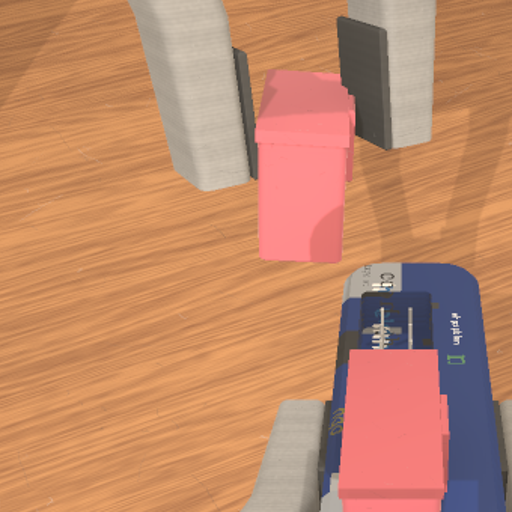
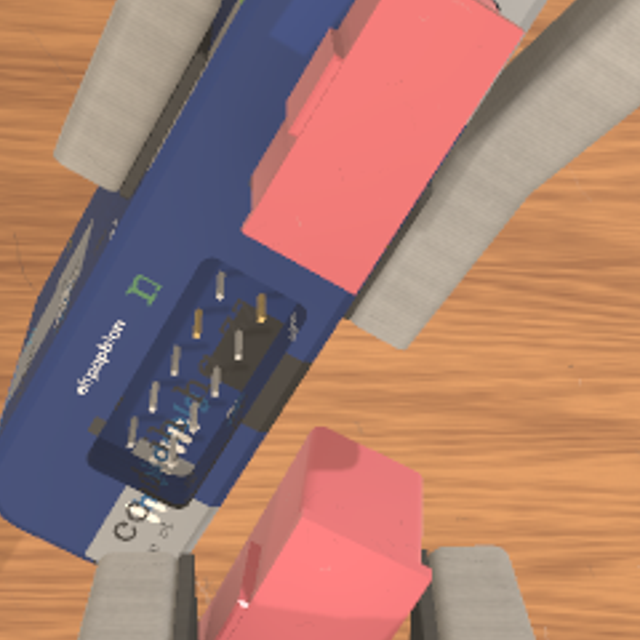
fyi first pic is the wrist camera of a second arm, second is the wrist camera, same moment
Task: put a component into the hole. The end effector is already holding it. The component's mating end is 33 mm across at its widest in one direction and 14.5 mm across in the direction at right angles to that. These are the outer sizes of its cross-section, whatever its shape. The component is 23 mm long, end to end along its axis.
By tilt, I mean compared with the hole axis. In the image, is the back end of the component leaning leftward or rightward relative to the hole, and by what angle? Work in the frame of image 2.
Leftward, 6°
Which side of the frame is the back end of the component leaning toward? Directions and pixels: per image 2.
Left
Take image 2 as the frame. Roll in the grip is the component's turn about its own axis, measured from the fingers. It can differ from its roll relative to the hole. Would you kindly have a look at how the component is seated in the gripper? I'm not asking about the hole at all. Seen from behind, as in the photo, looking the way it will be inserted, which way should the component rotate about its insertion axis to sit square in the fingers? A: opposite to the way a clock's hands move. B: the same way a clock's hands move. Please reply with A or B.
A
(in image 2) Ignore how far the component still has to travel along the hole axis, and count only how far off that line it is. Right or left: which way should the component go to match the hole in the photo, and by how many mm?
Left, 14.0 mm
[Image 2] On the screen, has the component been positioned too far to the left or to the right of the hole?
It has been positioned too far to the right.
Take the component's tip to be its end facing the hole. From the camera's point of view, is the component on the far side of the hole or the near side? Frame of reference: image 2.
The far side
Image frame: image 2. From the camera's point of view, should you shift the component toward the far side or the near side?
The near side
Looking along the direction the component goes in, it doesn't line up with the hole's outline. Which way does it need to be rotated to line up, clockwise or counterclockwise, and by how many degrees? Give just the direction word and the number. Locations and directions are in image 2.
clockwise 4
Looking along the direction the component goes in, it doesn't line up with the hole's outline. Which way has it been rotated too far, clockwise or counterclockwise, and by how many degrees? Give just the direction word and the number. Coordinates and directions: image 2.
counterclockwise 4
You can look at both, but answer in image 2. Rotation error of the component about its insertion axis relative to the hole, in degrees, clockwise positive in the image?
-4
